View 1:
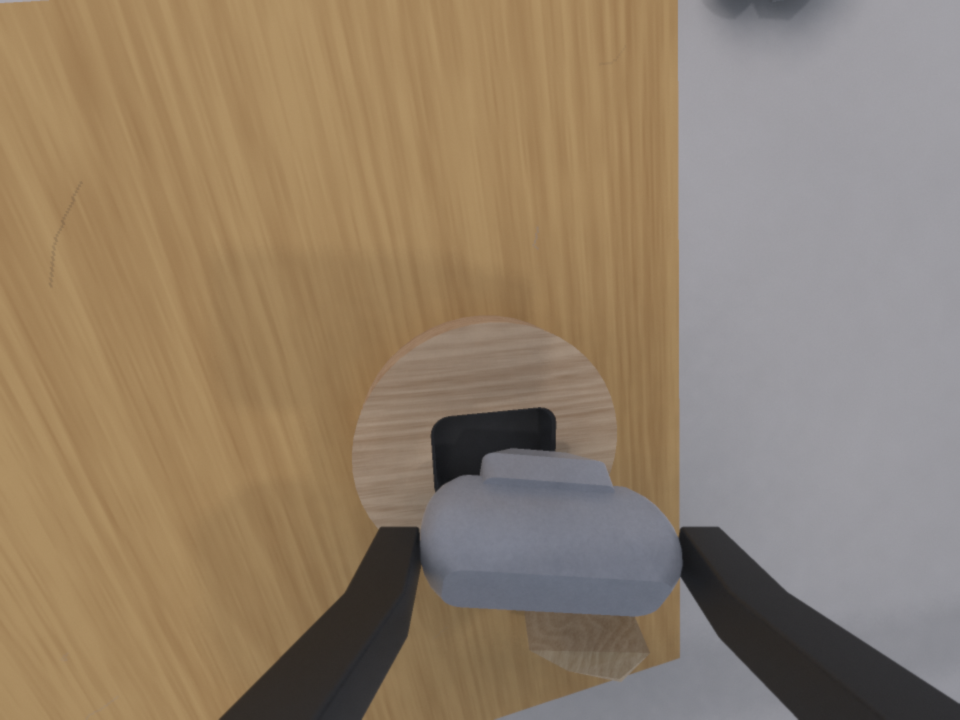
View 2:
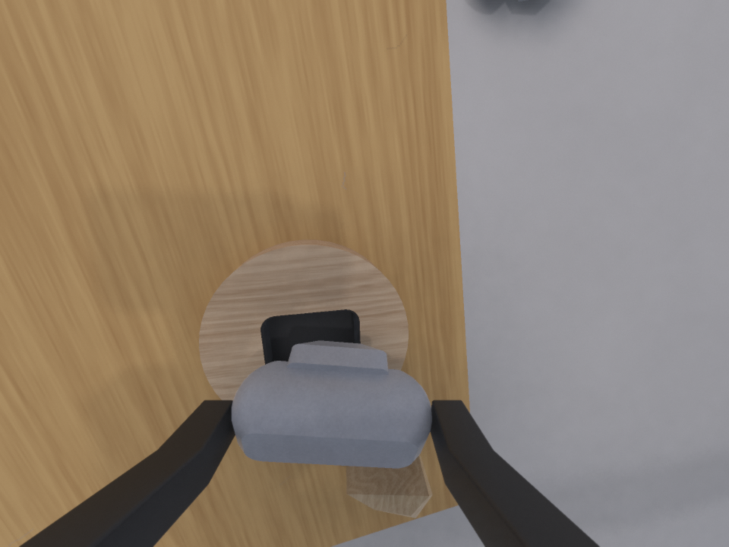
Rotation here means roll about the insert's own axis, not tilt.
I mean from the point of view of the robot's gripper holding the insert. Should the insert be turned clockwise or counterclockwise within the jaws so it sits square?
counterclockwise

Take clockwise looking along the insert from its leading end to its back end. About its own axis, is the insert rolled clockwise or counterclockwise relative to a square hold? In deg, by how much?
counterclockwise, 6 degrees

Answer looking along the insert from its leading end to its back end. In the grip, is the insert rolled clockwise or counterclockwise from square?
counterclockwise

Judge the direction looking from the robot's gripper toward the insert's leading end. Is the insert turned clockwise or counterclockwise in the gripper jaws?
clockwise
